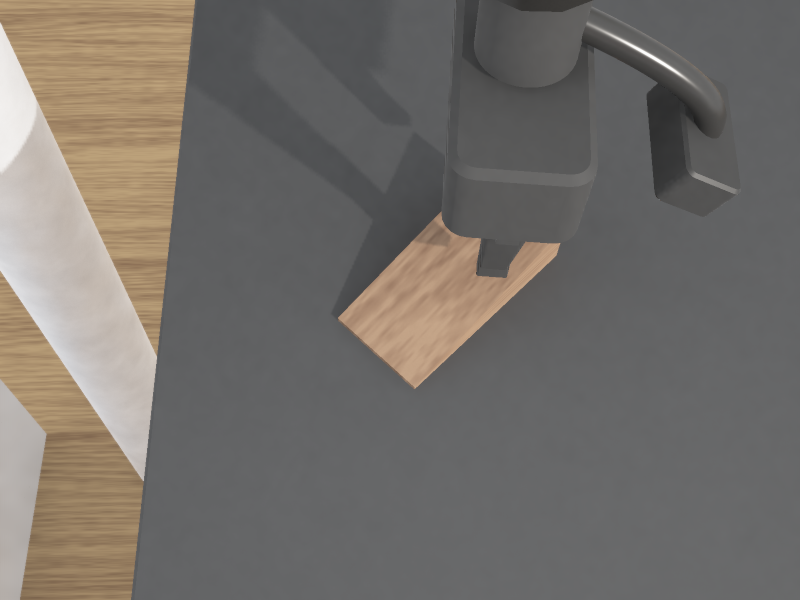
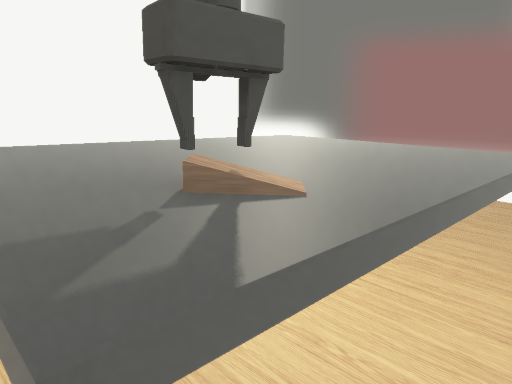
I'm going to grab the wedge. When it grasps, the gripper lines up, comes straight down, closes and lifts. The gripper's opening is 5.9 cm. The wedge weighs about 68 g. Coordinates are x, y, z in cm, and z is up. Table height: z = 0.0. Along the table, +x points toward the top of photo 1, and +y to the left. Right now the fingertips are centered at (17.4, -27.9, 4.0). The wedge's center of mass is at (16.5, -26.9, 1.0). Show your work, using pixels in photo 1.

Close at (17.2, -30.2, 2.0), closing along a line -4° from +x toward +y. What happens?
Open fingertips: (530, 287) and (531, 196)
Their height above the table: 2.0 cm
Way in: clear.
The fingers overlap it by 1.0 cm from their tips.
They meet a corner or a slope.
That's too steep for friction to hold.
Answer: It slips out as the fingers close.
